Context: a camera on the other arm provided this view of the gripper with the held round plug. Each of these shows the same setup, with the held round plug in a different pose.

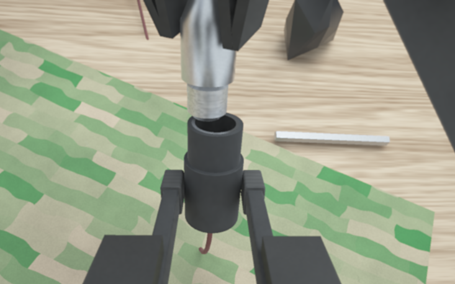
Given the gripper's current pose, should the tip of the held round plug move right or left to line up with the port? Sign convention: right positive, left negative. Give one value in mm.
3.2

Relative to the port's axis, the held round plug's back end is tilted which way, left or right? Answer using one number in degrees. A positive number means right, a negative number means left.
0.0

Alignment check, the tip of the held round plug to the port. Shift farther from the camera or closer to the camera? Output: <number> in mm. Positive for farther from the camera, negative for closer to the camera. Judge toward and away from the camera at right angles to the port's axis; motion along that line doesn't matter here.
-2.3

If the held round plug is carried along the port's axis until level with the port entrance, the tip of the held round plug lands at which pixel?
(206, 119)

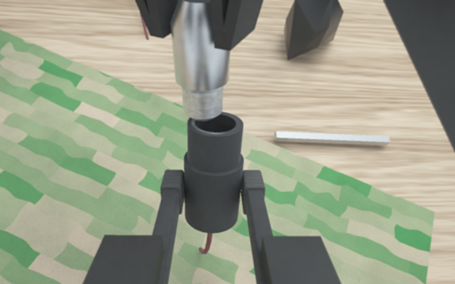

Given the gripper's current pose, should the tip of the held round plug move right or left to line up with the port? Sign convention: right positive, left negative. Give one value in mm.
4.6

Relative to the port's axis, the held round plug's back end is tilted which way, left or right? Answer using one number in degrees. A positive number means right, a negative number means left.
-2.1

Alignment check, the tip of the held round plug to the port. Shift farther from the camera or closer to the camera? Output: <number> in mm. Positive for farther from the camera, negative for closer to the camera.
-2.6

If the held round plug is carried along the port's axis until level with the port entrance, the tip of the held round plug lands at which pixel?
(203, 119)

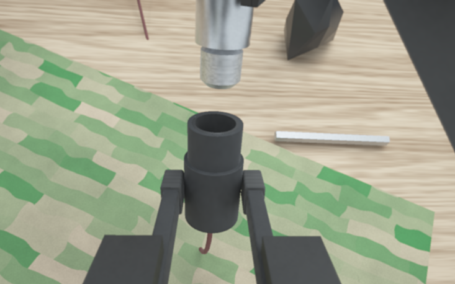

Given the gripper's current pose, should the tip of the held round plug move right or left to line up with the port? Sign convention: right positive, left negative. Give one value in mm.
-0.9

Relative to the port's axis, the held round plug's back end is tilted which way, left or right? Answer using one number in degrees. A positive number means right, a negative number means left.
0.9

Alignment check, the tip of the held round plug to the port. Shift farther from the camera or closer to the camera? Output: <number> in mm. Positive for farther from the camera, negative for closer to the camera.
-5.6

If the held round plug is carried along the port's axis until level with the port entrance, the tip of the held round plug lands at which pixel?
(218, 116)

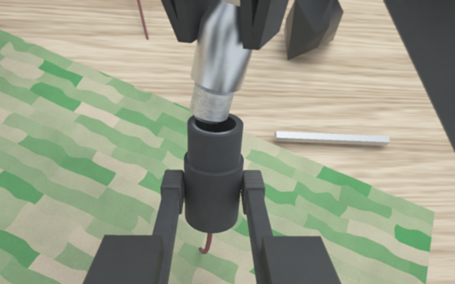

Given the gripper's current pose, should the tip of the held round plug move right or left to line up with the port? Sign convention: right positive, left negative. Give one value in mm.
3.0

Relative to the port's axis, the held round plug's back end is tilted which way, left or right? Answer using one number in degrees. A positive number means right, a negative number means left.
11.1

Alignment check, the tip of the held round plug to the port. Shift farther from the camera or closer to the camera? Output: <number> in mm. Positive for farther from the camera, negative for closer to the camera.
-2.2

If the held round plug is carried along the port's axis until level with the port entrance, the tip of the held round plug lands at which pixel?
(207, 119)
